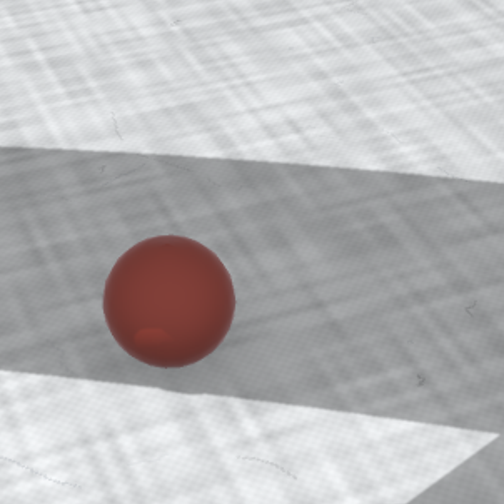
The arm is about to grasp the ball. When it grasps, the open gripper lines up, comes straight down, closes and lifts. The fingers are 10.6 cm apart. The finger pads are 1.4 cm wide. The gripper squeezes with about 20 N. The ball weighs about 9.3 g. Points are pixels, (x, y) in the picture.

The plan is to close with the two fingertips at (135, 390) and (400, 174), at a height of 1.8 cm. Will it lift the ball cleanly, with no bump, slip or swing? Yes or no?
No
